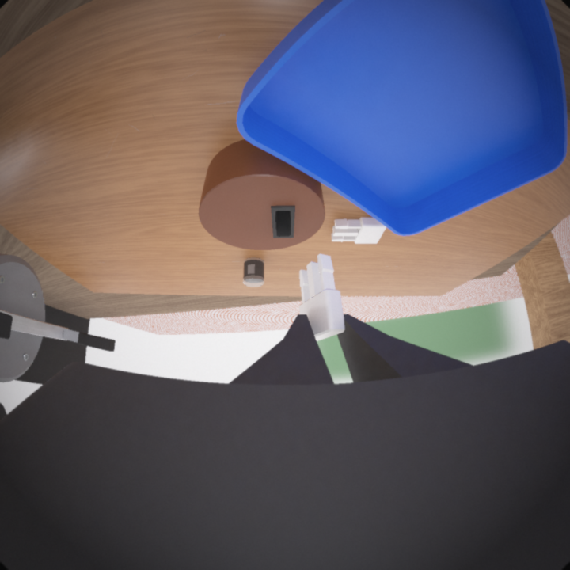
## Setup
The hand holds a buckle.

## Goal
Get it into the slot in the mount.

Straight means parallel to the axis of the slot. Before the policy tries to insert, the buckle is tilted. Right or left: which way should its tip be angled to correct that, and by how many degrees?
Right, 2.1 degrees
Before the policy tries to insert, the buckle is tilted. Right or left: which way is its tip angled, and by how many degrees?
Left, 2.1 degrees
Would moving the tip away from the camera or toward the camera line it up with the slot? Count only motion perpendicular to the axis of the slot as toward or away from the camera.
Toward
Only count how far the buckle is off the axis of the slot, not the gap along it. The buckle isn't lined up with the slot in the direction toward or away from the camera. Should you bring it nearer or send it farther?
Nearer
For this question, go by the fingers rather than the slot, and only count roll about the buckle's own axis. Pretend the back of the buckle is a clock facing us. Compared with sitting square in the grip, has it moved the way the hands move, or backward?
It has moved the way the hands move, 25.9°.
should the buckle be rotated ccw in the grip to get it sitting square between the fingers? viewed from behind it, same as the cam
yes
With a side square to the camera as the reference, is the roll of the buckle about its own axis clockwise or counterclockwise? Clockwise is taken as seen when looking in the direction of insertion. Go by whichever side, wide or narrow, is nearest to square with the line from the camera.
Clockwise
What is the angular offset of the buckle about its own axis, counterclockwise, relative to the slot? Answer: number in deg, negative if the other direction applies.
-26.0
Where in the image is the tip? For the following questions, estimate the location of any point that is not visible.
[314, 264]
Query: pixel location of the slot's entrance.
[283, 224]
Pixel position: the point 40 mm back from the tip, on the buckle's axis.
[321, 328]
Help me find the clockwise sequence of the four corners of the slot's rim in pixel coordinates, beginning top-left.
[275, 210], [291, 210], [290, 236], [276, 236]
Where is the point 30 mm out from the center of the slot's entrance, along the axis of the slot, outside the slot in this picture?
[284, 268]
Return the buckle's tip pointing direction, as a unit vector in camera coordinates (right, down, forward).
[-0.06, -0.92, 0.38]
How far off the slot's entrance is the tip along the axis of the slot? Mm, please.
23.7 mm
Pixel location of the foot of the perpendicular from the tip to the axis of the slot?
[284, 258]
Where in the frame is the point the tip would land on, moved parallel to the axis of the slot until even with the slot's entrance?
[311, 231]
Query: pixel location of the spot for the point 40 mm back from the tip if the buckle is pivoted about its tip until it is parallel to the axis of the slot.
[318, 328]
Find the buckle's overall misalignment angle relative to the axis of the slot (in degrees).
2.8 degrees
